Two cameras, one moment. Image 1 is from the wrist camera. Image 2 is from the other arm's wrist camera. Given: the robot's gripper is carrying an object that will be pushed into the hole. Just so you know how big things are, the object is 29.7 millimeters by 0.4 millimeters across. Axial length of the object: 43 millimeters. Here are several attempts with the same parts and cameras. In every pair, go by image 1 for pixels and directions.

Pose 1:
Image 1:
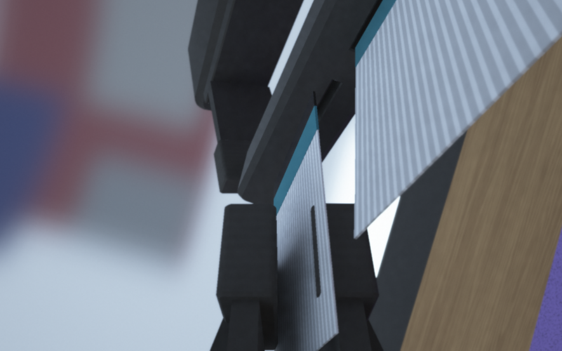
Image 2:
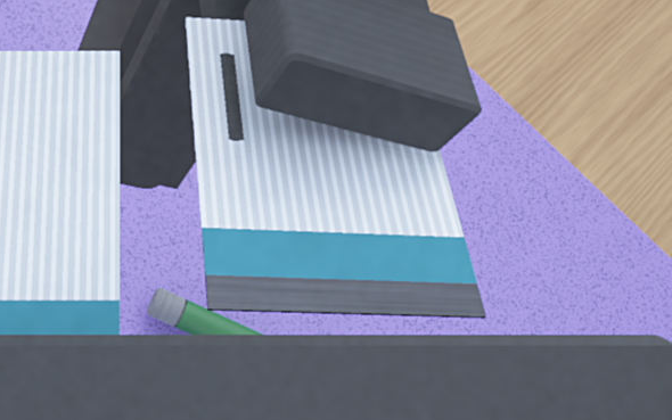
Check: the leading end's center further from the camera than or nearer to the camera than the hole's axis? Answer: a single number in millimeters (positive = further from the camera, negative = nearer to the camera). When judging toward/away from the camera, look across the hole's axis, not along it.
0
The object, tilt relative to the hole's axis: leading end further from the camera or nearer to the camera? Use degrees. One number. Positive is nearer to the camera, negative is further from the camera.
2
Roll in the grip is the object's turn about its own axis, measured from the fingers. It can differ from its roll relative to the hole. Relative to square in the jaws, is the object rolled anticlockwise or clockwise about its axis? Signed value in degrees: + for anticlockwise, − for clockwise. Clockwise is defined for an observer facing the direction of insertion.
-15
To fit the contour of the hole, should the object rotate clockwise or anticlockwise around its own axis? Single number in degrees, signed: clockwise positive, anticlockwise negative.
5
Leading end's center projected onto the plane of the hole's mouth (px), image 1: (293,132)

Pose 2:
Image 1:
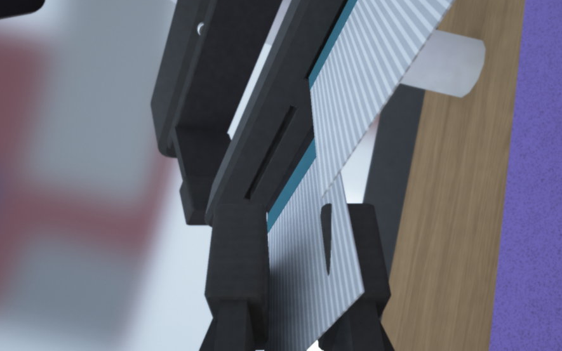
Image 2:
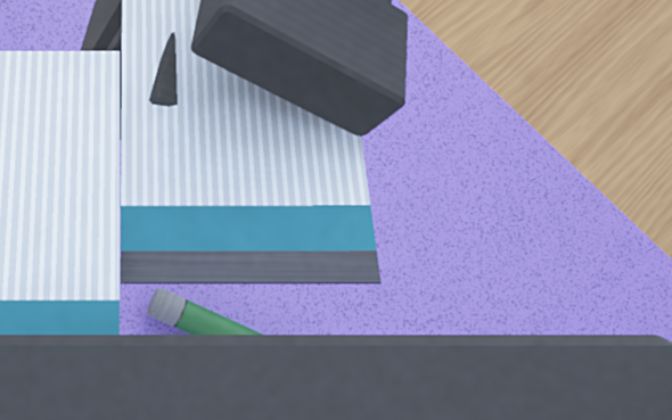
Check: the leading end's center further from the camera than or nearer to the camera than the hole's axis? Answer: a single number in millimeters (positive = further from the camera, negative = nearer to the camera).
-7
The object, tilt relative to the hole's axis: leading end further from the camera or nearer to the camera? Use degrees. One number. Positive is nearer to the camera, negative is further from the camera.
1
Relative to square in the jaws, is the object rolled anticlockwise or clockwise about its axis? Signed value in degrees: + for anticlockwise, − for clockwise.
-25
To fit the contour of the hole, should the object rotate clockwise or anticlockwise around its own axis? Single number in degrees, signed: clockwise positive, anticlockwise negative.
-1
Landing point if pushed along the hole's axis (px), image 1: (294,135)

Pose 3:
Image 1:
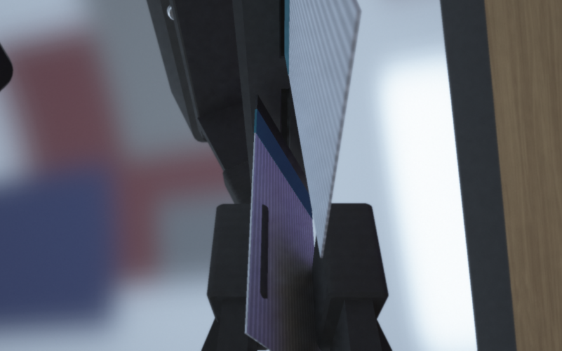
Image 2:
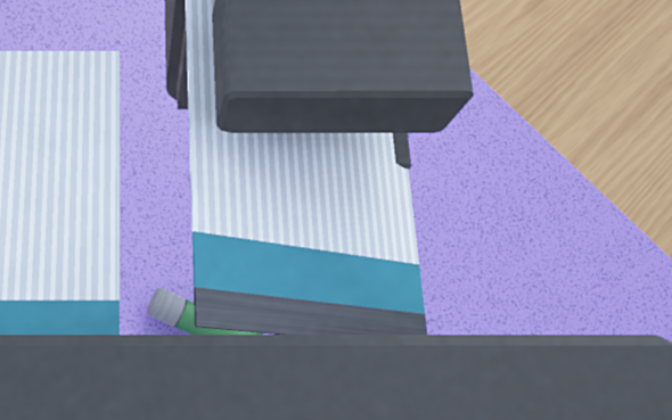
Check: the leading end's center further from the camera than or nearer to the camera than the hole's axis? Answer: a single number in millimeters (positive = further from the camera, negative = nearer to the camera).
-2
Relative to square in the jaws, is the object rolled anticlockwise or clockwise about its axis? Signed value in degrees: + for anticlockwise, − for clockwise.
22
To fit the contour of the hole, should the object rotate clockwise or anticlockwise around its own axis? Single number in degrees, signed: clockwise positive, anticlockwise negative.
22
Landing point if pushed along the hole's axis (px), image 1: (285,138)

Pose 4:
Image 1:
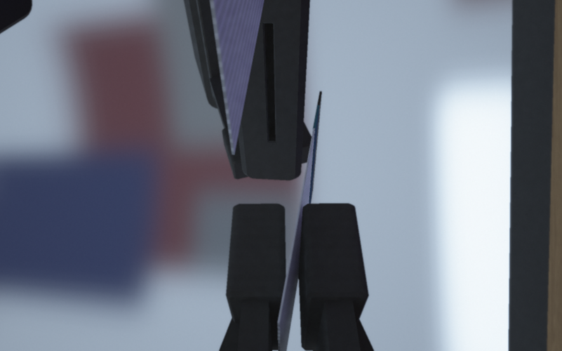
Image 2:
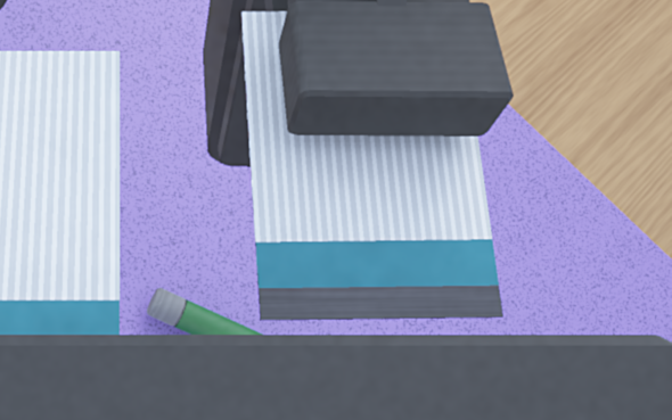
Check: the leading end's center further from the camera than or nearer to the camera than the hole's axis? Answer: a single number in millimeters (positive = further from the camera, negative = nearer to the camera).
8
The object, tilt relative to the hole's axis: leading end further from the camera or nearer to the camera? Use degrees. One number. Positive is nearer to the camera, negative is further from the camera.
-1
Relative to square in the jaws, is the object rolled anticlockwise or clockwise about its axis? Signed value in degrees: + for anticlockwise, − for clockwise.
0
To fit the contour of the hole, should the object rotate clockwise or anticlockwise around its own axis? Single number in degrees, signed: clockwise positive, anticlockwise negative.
0
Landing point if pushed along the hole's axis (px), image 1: (316,122)
